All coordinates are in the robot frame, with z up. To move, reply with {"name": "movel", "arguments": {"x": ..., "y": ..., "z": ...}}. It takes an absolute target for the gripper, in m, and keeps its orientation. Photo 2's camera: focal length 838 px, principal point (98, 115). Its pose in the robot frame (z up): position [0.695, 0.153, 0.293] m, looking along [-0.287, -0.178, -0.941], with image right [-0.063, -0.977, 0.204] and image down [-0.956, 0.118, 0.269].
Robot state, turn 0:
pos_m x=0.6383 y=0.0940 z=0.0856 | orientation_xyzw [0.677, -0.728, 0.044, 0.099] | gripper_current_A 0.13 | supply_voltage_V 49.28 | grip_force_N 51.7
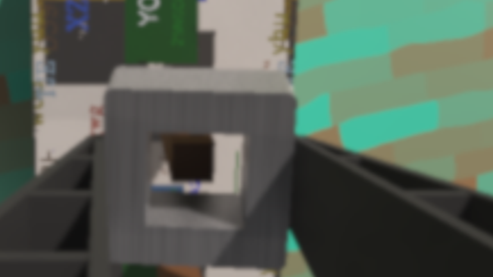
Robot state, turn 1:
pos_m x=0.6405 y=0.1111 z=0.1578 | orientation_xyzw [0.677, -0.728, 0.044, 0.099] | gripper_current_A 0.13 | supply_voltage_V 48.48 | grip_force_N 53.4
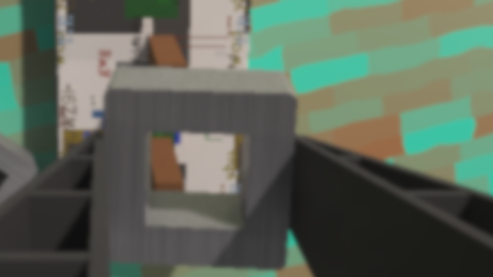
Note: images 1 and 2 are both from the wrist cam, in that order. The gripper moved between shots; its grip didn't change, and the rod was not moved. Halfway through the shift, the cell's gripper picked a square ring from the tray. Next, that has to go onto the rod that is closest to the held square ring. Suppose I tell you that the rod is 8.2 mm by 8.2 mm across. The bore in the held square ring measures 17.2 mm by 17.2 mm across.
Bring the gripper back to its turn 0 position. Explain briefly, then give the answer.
Now at x=0.6405 y=0.1111 z=0.1578
Move by x=-0.0022 y=-0.0171 z=-0.0722
x: 0.6405 - 0.0022 = 0.6383
y: 0.1111 - 0.0171 = 0.0940
z: 0.1578 - 0.0722 = 0.0856
Final answer: {"name": "movel", "arguments": {"x": 0.6383, "y": 0.0940, "z": 0.0856}}

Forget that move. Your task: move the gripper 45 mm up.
{"name": "movel", "arguments": {"x": 0.6405, "y": 0.1111, "z": 0.2028}}
